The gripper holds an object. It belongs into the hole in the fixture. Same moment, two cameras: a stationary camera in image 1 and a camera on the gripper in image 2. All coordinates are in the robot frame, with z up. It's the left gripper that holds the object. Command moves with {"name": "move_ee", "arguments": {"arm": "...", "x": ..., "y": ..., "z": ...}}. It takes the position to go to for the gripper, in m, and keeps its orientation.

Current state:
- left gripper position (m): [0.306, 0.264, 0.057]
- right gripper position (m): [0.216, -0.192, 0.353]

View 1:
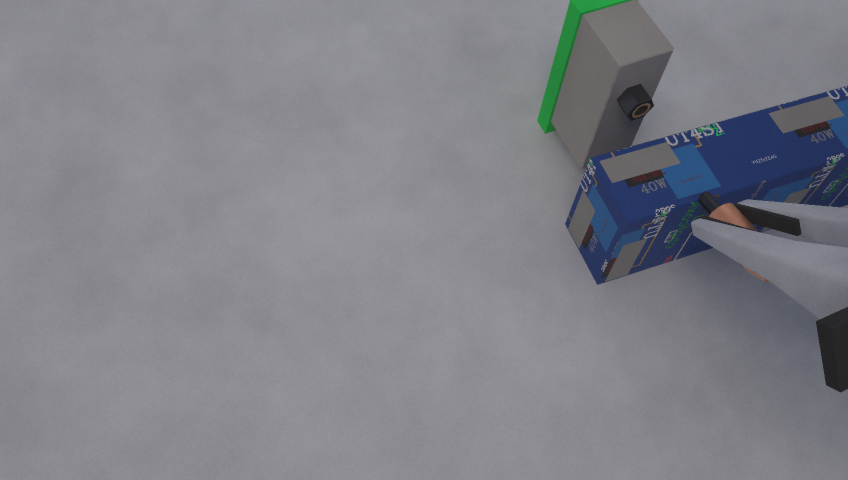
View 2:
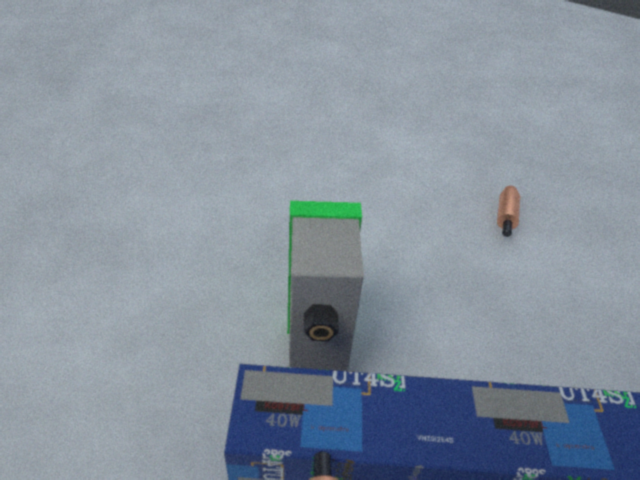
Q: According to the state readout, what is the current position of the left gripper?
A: [0.306, 0.264, 0.057]
